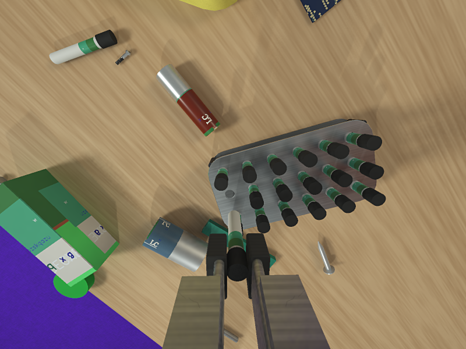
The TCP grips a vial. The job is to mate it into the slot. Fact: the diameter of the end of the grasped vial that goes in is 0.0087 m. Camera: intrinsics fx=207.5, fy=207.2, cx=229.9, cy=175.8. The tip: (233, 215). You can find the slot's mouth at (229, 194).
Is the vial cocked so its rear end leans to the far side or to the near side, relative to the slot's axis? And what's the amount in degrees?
0°

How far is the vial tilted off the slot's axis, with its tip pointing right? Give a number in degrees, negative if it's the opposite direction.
-1
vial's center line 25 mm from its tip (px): (235, 234)
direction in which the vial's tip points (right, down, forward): [-0.01, -0.30, 0.95]
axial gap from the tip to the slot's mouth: 40.8 mm
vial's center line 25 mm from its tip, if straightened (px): (234, 234)
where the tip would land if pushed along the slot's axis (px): (233, 193)
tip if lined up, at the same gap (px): (229, 215)
